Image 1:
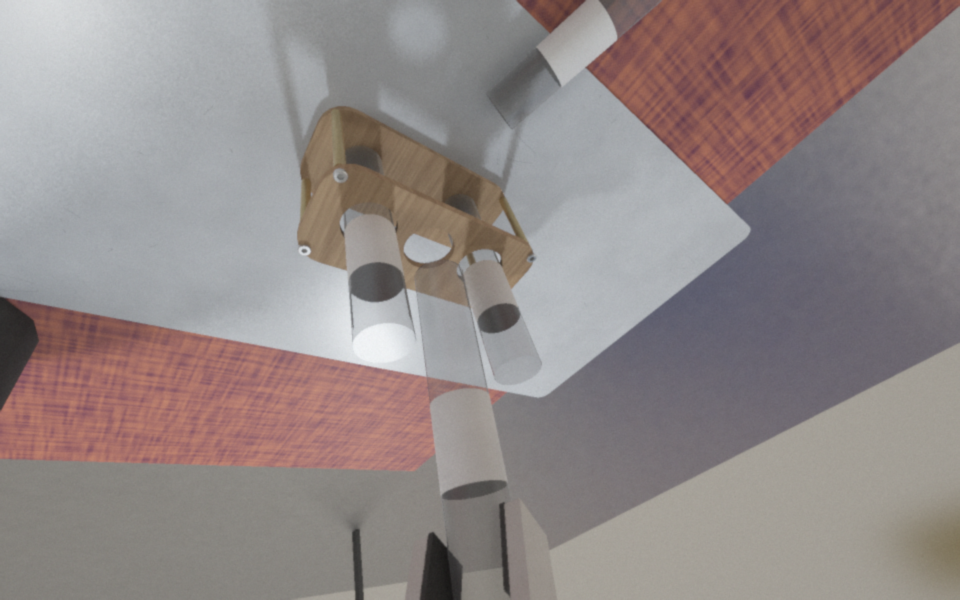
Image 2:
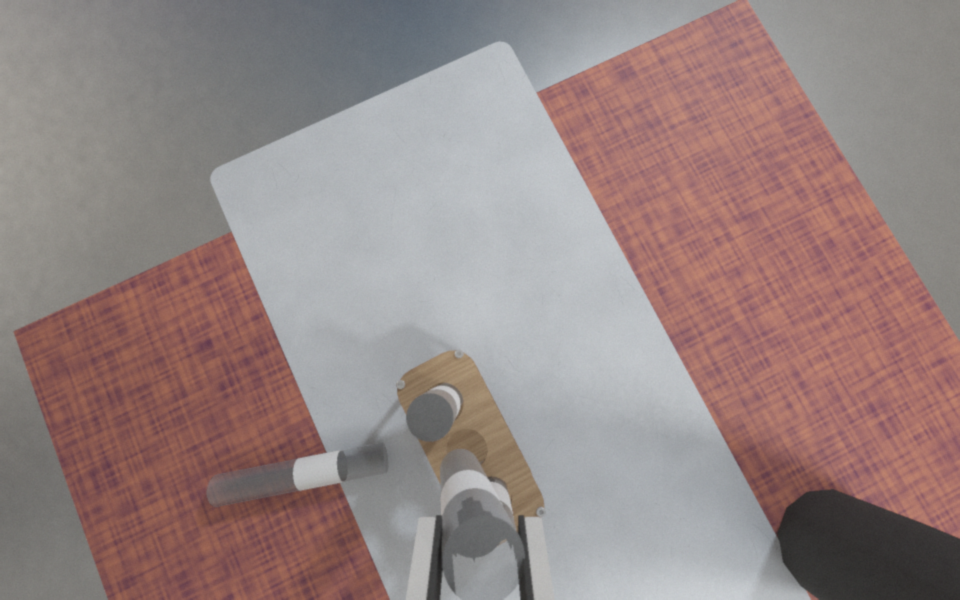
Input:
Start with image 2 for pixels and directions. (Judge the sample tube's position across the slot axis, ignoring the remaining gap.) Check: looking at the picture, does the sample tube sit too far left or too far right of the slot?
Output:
Too far left

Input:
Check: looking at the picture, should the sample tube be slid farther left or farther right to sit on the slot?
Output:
Farther right

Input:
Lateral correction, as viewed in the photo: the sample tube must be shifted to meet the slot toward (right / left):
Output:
Right

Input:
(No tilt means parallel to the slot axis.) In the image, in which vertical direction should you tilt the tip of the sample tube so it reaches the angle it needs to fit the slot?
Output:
Up

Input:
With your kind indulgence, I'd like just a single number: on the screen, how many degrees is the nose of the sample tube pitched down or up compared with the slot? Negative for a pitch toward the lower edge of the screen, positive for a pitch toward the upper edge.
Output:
-3°

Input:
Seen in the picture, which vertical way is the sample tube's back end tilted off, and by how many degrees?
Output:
Up, 3°

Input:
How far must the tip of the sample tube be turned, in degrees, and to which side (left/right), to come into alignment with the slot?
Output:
6 degrees, right

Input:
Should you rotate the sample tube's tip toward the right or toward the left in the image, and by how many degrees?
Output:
Toward the right, 6°

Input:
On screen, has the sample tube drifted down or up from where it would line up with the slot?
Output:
Down
